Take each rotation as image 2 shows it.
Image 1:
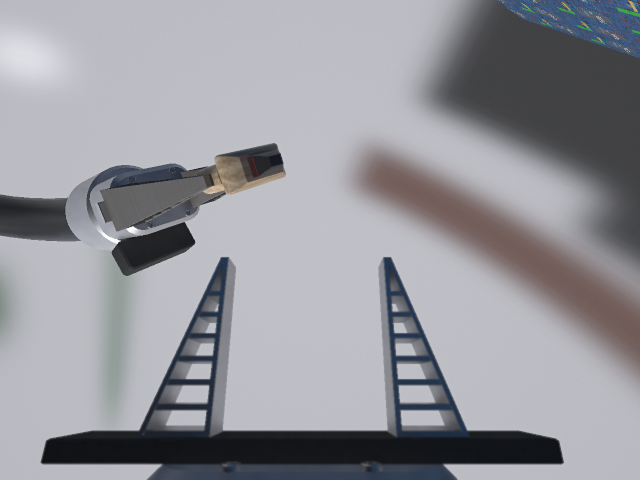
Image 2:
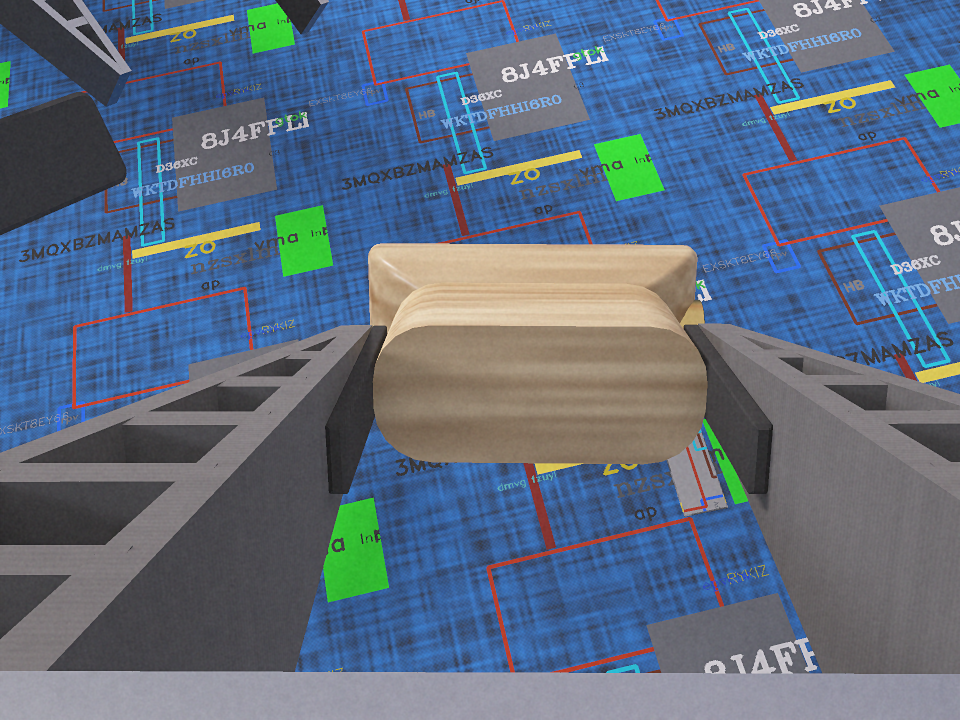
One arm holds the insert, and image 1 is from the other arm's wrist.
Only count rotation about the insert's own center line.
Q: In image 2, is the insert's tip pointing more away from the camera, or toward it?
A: Away
